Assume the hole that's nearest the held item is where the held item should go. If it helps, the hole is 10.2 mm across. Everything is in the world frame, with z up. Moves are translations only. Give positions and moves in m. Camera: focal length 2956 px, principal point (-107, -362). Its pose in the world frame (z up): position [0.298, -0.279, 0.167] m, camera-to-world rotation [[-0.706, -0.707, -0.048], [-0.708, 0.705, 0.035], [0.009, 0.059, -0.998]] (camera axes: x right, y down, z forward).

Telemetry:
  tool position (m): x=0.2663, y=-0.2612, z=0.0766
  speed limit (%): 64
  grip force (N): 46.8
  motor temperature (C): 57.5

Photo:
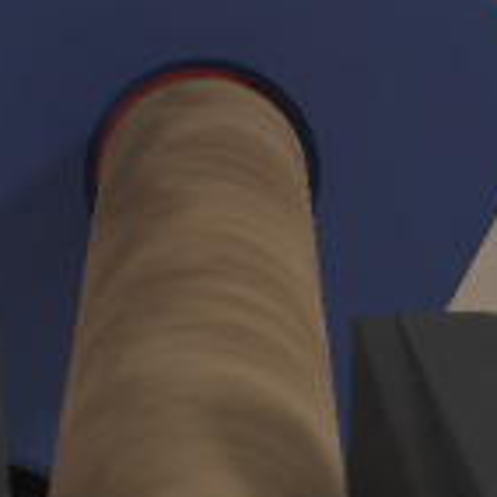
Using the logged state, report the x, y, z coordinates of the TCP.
x=0.2663, y=-0.2612, z=0.0766

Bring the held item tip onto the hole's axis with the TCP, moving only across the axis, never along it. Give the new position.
x=0.2663, y=-0.2612, z=0.0766
